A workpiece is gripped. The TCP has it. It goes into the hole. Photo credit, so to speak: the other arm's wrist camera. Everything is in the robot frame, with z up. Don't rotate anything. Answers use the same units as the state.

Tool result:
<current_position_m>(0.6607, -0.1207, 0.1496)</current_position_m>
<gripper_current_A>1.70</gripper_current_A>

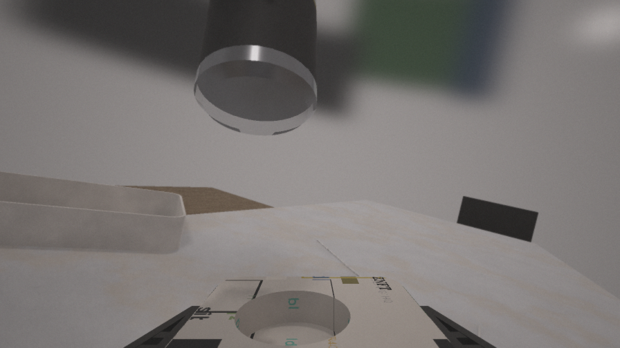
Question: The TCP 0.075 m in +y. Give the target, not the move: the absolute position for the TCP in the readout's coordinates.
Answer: (0.6607, -0.0457, 0.1496)
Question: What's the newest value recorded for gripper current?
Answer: 1.70 A
